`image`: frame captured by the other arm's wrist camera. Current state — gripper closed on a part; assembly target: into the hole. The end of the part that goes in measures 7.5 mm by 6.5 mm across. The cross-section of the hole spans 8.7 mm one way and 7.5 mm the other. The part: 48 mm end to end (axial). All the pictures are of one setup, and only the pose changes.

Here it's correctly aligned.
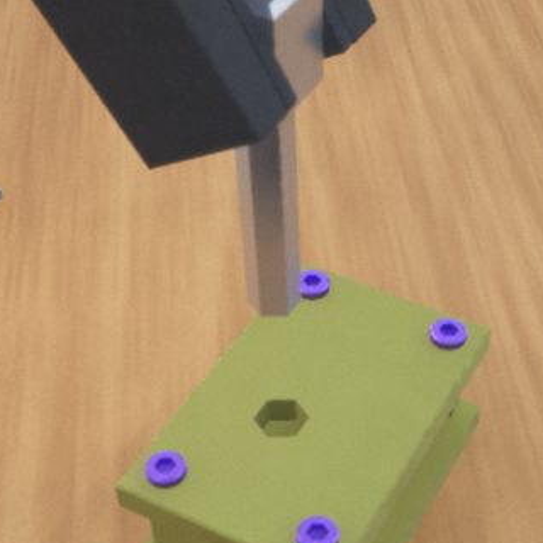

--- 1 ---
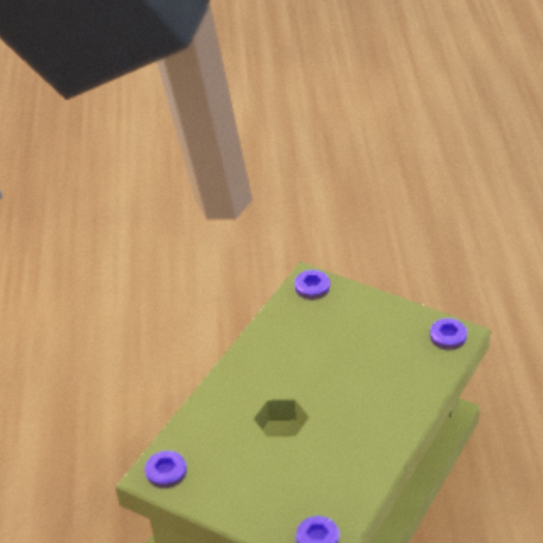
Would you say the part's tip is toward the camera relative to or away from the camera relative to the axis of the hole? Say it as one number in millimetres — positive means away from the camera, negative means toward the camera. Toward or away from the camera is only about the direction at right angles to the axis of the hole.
2.7

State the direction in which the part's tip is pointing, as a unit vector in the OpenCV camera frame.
[0.08, 0.55, 0.83]

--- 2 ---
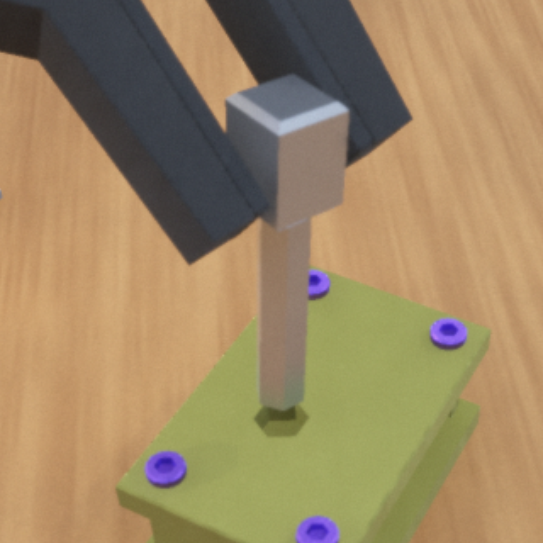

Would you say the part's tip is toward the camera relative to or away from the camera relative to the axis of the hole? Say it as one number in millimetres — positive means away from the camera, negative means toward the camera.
-3.4

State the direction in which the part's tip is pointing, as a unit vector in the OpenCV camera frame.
[-0.05, 0.74, 0.67]

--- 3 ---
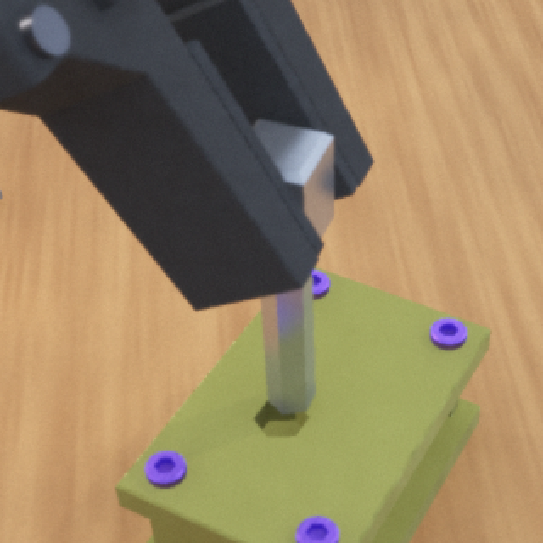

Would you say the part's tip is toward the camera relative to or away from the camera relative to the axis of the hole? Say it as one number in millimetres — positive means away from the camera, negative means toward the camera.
3.2

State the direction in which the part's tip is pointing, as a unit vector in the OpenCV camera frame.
[0.00, 0.67, 0.75]

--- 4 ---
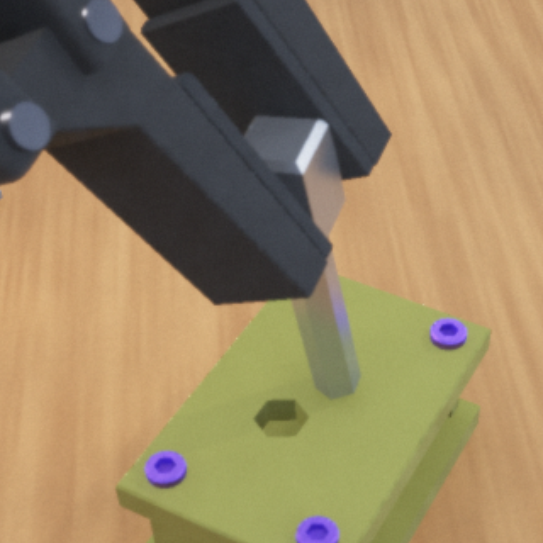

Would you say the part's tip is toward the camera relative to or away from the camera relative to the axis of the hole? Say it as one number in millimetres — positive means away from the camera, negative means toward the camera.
6.3

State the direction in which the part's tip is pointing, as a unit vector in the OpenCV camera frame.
[0.16, 0.64, 0.75]

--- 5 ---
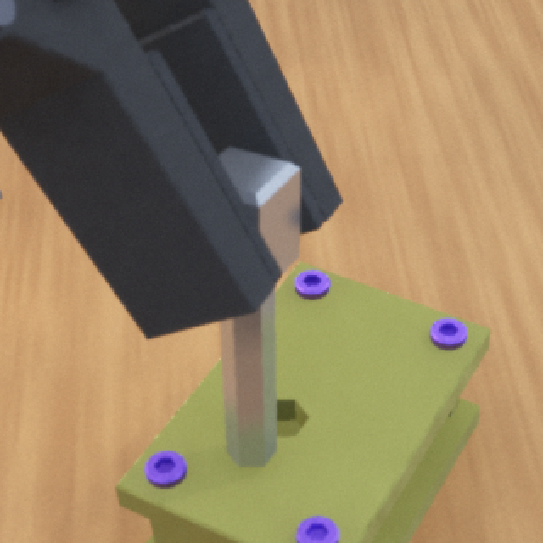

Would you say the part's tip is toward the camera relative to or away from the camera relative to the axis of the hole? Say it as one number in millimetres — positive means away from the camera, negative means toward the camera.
-7.1

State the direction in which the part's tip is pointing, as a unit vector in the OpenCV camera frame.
[-0.03, 0.76, 0.65]

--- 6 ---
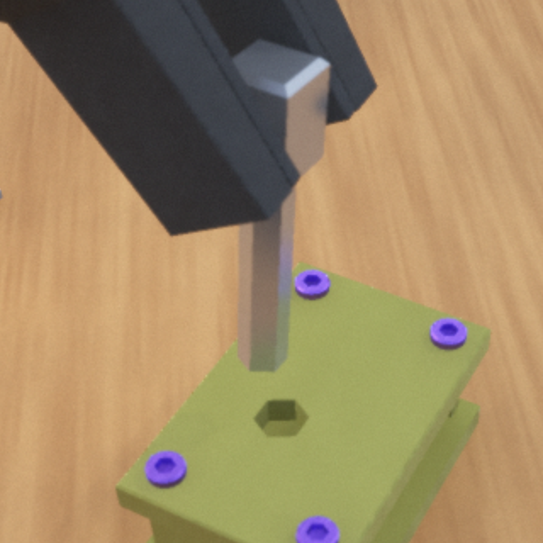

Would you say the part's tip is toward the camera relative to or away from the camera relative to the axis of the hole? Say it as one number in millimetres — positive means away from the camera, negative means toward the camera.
3.1

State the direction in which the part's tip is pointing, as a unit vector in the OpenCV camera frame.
[-0.07, 0.73, 0.68]

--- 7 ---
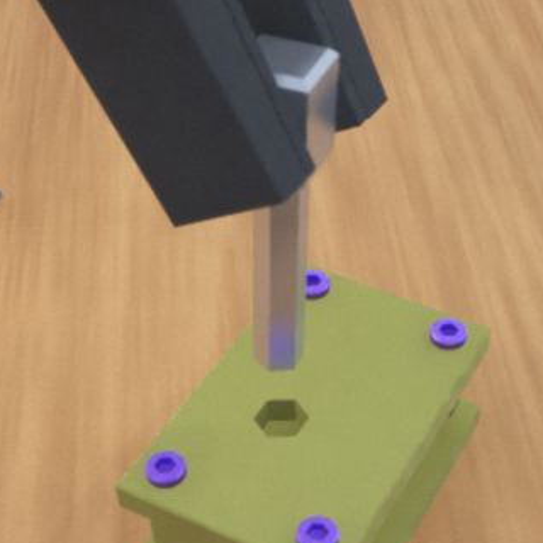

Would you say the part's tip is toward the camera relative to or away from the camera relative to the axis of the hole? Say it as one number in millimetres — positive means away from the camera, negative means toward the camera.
1.5

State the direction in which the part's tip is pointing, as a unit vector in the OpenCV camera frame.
[-0.05, 0.73, 0.68]
